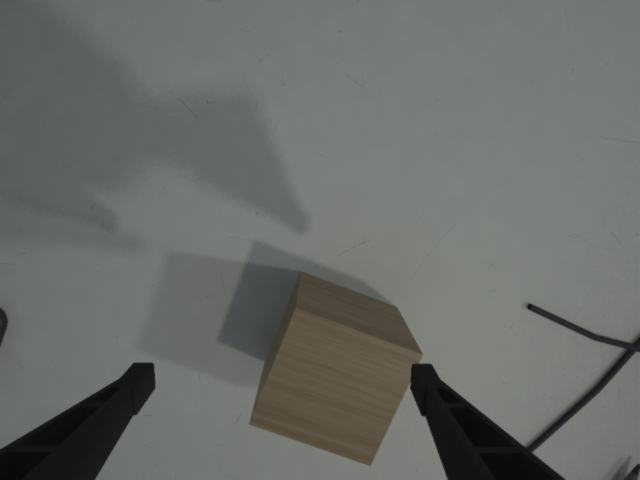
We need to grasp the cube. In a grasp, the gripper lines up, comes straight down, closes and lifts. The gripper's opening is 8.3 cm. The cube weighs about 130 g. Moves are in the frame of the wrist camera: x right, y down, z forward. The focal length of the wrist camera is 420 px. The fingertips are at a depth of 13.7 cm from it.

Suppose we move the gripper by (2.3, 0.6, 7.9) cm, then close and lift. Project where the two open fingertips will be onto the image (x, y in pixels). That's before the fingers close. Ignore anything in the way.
(260, 336) and (422, 337)

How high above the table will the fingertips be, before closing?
3.1 cm

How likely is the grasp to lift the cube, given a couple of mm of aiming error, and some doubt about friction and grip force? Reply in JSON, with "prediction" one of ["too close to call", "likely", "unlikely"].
{"prediction": "likely"}
